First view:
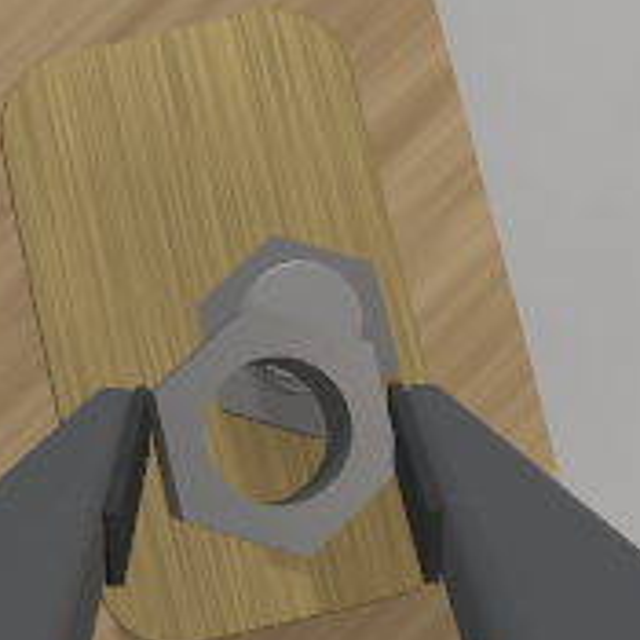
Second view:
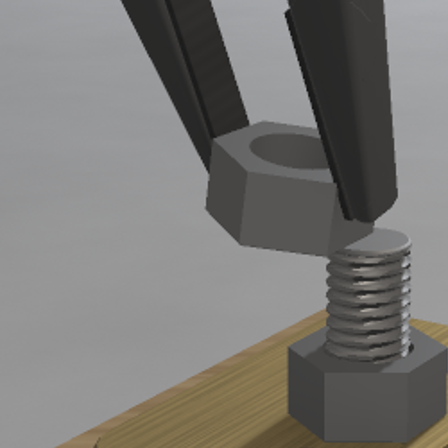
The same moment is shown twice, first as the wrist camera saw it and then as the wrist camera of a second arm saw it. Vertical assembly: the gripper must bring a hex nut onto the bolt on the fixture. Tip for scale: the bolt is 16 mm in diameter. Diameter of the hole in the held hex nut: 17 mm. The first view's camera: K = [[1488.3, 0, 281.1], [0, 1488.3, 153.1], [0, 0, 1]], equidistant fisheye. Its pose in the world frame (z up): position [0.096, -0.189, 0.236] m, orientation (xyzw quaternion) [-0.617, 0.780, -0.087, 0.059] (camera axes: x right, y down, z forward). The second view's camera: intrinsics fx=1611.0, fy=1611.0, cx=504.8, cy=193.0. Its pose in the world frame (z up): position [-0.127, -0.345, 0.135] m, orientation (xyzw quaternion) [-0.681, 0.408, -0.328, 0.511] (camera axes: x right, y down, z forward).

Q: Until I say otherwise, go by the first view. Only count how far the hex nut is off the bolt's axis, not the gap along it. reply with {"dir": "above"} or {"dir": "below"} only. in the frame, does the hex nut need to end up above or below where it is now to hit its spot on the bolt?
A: {"dir": "above"}
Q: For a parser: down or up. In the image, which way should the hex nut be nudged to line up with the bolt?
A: up
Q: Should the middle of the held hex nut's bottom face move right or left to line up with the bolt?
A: right
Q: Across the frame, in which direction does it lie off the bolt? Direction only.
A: left
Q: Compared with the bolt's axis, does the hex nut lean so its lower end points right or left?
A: left
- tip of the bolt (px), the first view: (301,321)
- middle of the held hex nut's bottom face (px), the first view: (258,434)
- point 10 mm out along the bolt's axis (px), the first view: (304,312)
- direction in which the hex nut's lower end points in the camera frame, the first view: [-0.19, 0.21, 0.96]
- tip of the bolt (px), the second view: (368,238)
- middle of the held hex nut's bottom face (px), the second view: (289,222)
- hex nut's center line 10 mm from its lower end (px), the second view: (296,170)
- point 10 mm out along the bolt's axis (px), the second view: (369,185)
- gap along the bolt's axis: 0.0048 m
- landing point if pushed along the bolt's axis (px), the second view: (289,248)
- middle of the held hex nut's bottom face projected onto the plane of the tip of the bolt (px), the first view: (258,435)
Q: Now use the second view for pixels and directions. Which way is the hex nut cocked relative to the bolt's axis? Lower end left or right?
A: left
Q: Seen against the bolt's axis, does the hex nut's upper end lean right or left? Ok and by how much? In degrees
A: right, 7°
